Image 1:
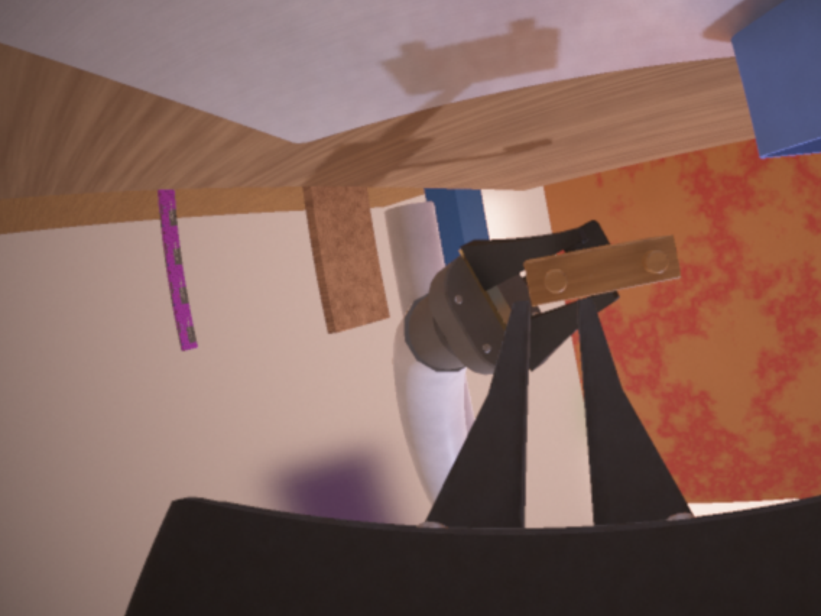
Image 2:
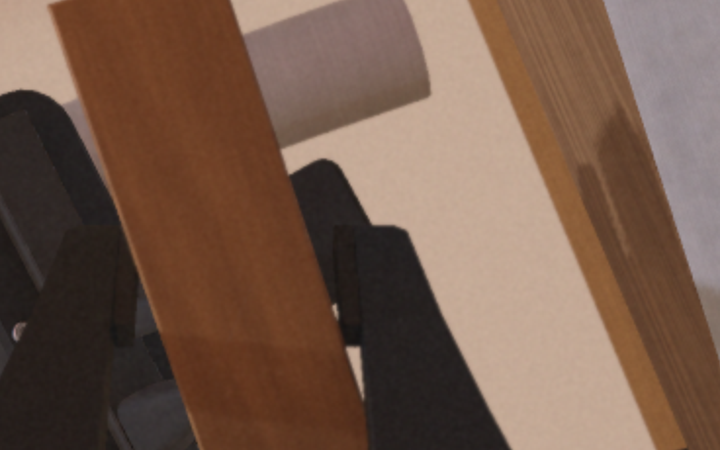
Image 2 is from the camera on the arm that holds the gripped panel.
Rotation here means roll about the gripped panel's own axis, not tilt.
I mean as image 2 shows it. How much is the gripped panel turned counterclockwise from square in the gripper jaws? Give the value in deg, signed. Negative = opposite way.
19
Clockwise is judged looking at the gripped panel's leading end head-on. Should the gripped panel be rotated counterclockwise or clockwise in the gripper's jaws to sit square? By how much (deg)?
Counterclockwise, 19 degrees
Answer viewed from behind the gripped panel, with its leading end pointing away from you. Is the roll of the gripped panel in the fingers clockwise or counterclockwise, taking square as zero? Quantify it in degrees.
Counterclockwise, 19 degrees
